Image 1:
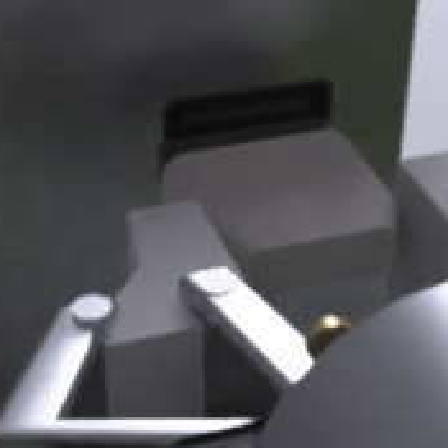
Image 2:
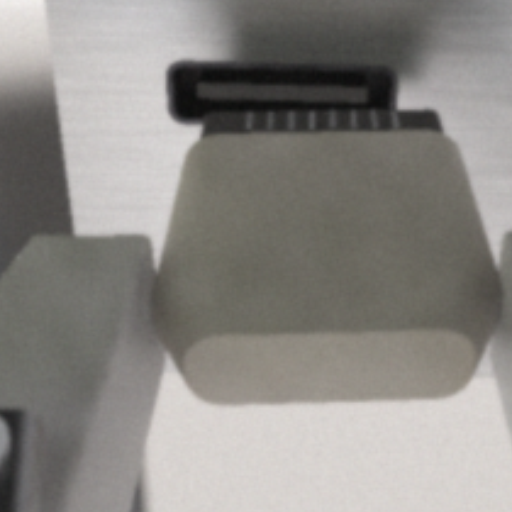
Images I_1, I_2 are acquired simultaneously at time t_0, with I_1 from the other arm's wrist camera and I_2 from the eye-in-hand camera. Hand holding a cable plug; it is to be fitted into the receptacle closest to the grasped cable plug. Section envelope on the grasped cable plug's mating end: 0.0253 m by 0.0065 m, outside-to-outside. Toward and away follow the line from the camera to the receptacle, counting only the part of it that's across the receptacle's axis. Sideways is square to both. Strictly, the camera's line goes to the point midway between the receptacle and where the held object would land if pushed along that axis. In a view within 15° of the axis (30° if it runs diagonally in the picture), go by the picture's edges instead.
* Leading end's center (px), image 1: (240, 148)
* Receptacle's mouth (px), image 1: (248, 114)
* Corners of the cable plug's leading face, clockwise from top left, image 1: (156, 142), (321, 114), (320, 153), (158, 181)
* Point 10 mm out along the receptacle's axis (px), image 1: (271, 144)
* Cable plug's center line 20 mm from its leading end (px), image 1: (286, 214)
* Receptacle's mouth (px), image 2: (282, 95)
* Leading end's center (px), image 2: (322, 135)
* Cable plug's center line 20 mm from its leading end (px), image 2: (326, 254)
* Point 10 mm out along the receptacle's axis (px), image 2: (278, 137)
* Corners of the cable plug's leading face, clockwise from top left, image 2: (203, 111), (439, 107), (436, 158), (207, 162)
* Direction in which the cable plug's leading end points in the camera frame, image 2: [-0.04, -0.48, 0.88]
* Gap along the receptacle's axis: 9 mm
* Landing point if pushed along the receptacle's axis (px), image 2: (322, 96)
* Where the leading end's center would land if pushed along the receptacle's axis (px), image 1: (219, 118)
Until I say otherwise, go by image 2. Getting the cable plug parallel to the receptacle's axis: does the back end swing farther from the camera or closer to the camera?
Closer
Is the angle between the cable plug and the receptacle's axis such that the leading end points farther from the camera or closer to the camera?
Closer
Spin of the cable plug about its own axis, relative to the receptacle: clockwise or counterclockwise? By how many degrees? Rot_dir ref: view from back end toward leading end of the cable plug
2° counterclockwise
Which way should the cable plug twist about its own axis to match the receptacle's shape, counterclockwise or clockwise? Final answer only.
Clockwise
